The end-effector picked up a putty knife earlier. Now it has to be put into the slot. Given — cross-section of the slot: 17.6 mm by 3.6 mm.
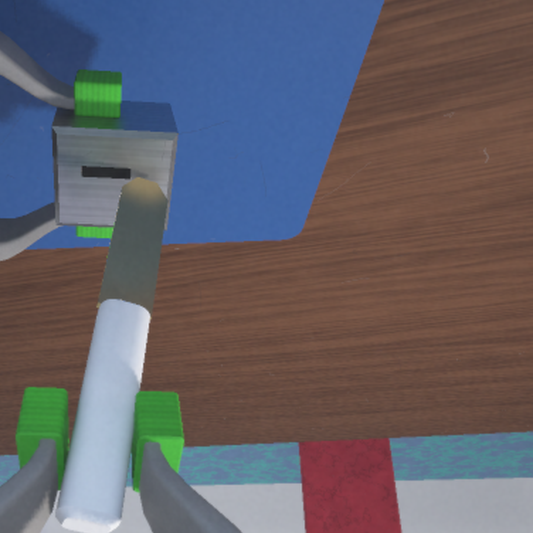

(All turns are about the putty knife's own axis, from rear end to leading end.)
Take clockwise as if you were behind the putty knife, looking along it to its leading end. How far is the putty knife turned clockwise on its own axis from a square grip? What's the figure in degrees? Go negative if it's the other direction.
+11.2
